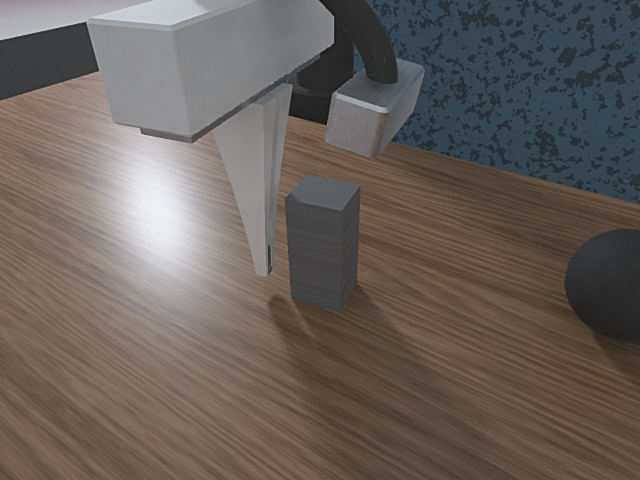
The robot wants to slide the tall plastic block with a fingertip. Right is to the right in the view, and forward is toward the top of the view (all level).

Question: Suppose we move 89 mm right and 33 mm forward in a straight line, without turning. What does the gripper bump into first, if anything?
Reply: The tall plastic block
